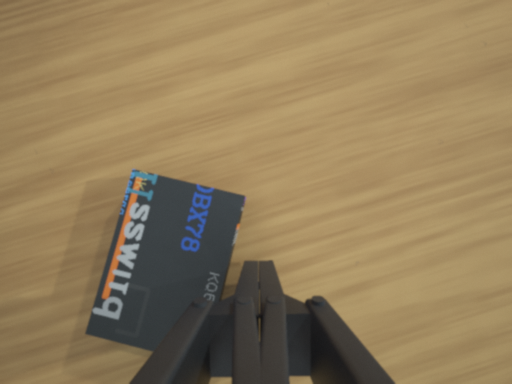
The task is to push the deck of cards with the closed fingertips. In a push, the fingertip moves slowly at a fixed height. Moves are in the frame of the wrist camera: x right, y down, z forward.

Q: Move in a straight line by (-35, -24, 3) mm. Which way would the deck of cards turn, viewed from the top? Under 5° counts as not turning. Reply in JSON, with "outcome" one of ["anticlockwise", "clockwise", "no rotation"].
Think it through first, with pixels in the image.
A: The push goes from (258, 280) to (194, 234).
In the image, it goes mostly left.
The center of mass is at (172, 260).
The push's line passes above the center of mass.
Pushing left, above the center of mass, turns it counterclockwise.
Answer: {"outcome": "anticlockwise"}
